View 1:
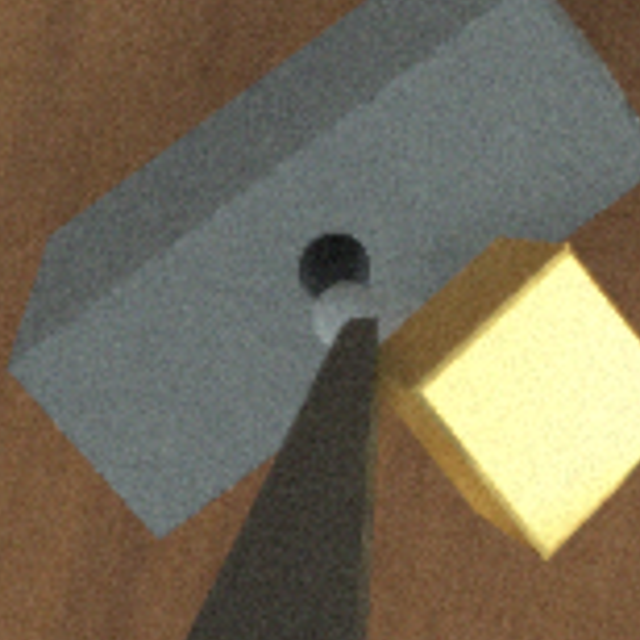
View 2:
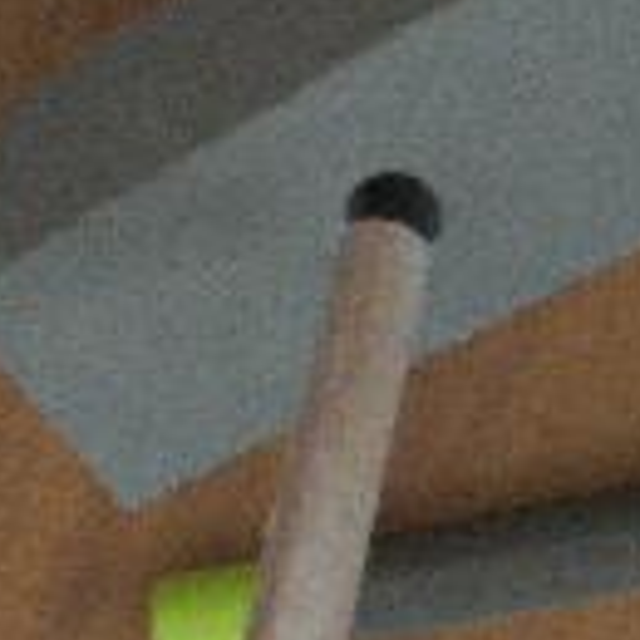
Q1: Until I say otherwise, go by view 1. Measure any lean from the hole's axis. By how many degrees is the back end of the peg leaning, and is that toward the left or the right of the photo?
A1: 10°, toward the right.
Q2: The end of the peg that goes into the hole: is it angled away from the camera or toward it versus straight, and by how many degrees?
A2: Away from the camera, 20°
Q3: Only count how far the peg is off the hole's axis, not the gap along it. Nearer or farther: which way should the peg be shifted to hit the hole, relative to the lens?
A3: Nearer
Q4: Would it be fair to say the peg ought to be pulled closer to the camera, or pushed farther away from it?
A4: pulled
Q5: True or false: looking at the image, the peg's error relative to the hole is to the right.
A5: True
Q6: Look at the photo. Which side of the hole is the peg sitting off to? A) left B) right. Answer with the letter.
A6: B
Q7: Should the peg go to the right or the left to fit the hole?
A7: It should go to the left.
